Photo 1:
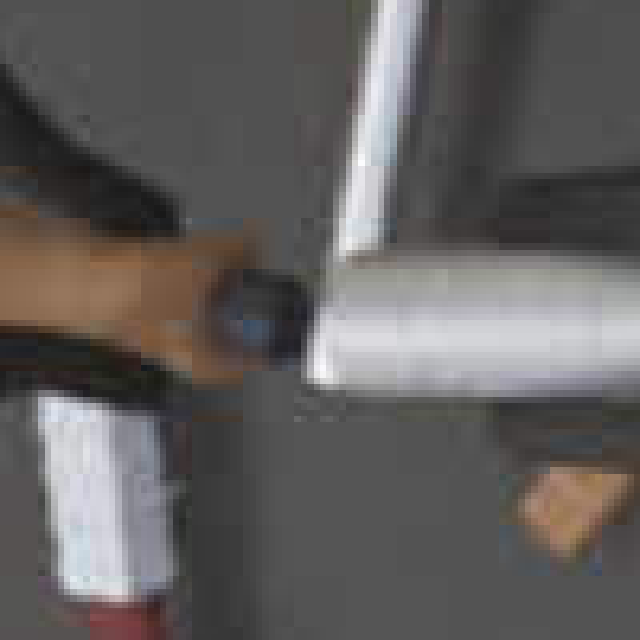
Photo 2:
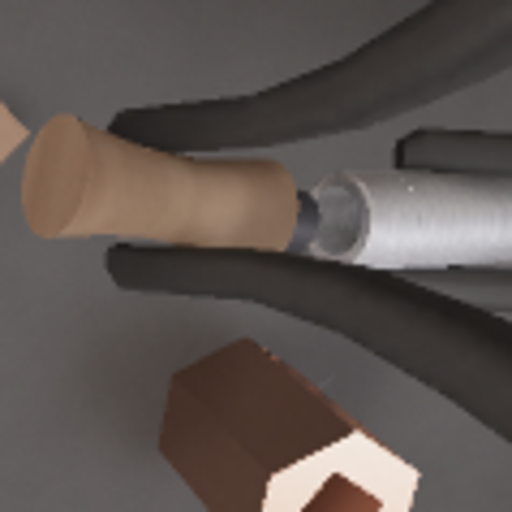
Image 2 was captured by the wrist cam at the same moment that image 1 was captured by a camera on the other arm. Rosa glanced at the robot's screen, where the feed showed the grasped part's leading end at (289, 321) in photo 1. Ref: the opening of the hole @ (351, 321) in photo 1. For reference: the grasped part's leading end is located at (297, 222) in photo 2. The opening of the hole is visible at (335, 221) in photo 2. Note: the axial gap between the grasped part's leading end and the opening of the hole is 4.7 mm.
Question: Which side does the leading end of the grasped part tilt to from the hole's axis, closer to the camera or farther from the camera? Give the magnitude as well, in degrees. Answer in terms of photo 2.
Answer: 0.3 degrees closer
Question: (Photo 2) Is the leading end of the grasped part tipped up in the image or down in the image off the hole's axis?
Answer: down
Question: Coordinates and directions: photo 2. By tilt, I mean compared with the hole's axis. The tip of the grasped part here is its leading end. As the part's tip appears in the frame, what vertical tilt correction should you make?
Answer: Tip tilted up
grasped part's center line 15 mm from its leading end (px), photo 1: (109, 288)
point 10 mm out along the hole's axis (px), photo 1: (220, 321)
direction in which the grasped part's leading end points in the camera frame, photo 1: [0.84, 0.17, -0.52]
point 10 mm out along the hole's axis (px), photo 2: (255, 223)
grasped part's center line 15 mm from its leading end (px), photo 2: (170, 198)
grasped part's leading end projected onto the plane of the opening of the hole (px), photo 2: (334, 221)
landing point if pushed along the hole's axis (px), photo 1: (352, 321)
